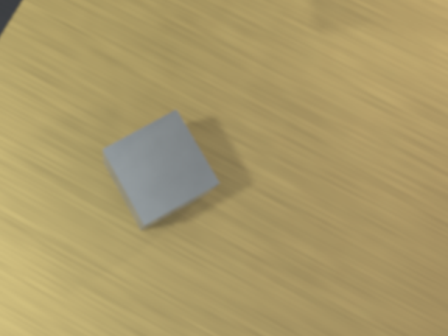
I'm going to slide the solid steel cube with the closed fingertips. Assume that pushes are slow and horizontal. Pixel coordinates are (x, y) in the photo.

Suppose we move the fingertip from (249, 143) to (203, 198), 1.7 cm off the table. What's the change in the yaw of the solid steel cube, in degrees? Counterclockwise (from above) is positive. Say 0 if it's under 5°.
-35
